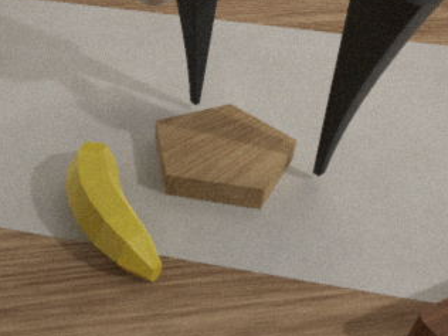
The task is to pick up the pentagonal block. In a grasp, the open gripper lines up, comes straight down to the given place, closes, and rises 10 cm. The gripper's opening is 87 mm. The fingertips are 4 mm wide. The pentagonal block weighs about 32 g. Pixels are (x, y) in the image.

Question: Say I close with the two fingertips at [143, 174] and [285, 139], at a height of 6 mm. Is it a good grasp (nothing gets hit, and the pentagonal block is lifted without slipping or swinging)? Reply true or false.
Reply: true
